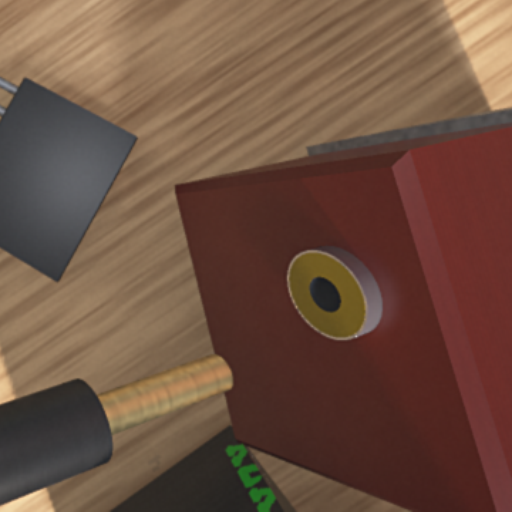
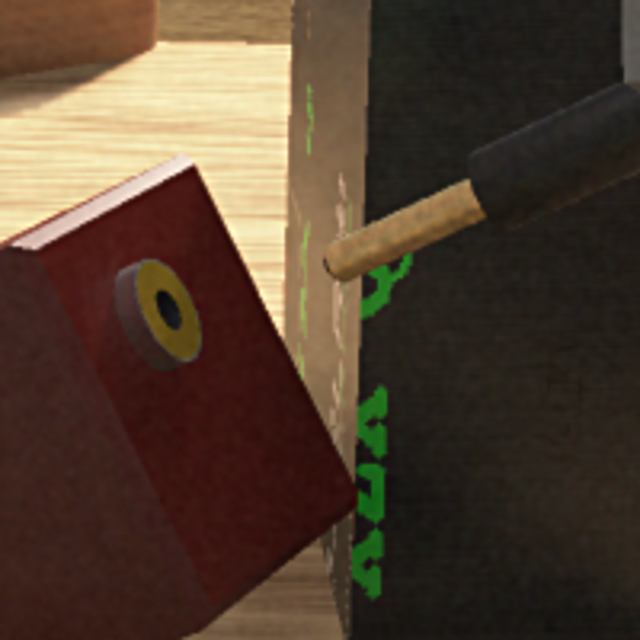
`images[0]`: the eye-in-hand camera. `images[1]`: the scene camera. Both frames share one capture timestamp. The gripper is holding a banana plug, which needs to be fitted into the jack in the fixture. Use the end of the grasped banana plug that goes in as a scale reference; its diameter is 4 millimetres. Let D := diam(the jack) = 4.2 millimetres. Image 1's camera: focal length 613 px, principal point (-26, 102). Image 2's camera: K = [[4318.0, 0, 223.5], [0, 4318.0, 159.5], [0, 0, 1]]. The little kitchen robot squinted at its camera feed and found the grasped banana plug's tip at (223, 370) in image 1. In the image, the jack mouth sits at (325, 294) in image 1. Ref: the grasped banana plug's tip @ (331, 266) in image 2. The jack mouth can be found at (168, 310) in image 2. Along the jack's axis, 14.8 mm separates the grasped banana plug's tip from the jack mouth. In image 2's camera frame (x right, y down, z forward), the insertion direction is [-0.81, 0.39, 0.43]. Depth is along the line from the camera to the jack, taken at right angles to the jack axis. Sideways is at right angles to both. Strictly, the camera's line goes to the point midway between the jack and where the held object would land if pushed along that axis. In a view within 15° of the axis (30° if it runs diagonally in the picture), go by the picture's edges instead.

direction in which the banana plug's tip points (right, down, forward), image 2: [-0.81, 0.39, 0.43]
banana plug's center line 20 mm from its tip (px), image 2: (509, 183)
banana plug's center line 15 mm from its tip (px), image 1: (113, 411)
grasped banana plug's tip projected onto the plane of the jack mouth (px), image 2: (204, 325)
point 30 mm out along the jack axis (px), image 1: (116, 364)
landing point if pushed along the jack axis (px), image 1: (315, 336)
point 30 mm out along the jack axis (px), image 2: (432, 186)
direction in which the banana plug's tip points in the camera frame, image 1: [0.92, -0.12, 0.37]
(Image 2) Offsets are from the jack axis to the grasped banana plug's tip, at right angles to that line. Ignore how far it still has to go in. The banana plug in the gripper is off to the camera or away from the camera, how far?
Away from the camera, 5.5 mm.
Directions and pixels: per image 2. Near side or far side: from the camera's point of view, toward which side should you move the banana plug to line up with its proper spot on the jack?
Near side
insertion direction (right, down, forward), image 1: [0.92, -0.12, 0.37]
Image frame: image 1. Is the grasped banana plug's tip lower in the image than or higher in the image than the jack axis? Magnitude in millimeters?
4.0 mm lower
